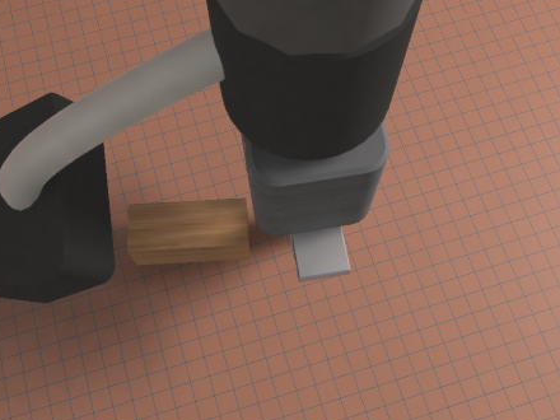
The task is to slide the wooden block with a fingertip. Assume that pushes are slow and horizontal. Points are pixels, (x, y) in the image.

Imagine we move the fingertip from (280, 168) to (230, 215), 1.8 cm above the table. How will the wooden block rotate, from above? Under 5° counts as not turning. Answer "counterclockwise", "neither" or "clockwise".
clockwise
